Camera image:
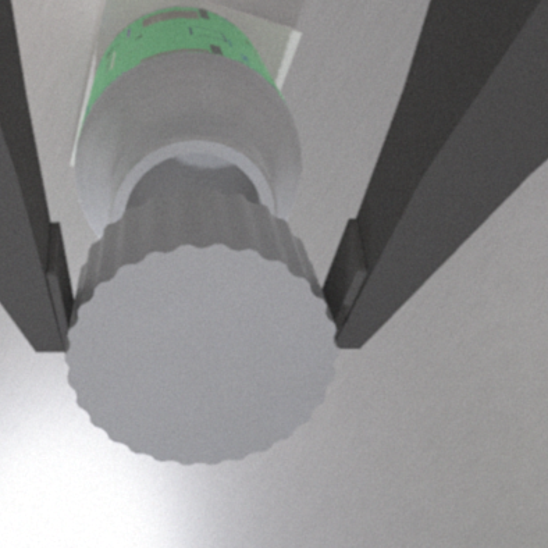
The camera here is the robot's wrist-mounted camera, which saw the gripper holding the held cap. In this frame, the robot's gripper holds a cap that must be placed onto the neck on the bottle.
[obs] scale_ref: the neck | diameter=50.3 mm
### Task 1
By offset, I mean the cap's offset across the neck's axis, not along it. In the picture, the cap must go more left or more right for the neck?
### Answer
More right
